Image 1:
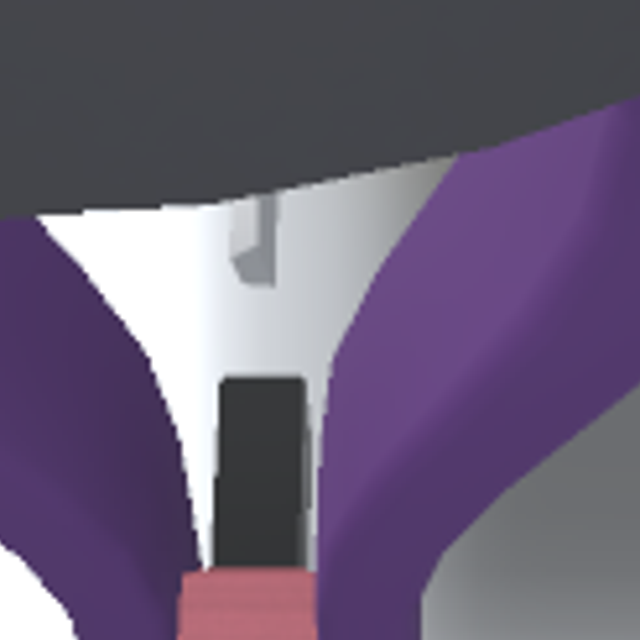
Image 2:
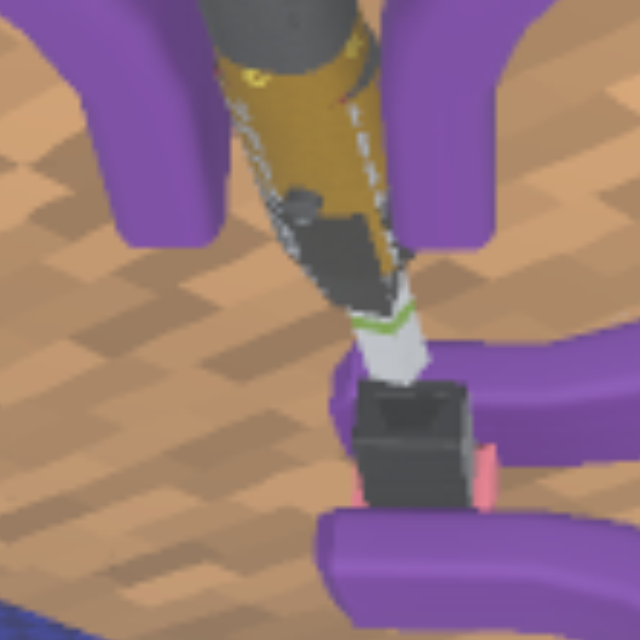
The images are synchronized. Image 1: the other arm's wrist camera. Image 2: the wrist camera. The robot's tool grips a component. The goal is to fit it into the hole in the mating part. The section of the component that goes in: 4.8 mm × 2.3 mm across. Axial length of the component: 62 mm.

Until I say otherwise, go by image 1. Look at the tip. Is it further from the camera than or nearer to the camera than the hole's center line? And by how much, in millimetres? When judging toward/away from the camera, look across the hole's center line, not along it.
Further, 0.3 mm
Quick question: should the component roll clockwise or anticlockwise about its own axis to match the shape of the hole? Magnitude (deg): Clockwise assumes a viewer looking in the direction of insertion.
Anticlockwise, 12 deg
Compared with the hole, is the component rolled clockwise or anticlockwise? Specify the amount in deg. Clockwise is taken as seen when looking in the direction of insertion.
Clockwise, 12 deg
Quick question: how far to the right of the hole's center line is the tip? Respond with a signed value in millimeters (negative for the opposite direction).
-1.6
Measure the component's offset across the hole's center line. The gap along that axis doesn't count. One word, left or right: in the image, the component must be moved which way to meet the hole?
right
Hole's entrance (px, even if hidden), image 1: [267, 408]
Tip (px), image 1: [250, 269]
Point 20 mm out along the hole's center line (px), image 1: [278, 171]
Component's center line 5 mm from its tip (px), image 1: [252, 213]
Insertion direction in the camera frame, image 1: [0.00, 0.89, -0.45]
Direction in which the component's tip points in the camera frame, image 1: [0.02, 0.87, -0.49]
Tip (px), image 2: [394, 368]
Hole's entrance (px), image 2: [409, 411]
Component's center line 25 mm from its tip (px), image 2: [346, 215]
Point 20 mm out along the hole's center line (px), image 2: [388, 298]
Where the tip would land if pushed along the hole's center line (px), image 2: [405, 430]
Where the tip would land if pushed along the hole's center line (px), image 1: [243, 409]
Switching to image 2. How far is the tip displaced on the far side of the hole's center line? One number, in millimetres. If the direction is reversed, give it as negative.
-1.6
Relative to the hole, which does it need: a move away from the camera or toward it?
away
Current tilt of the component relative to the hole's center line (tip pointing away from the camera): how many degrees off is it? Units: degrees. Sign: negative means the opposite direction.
1
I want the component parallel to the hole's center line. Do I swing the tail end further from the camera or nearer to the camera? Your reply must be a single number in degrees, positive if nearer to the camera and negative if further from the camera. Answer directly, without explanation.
-1
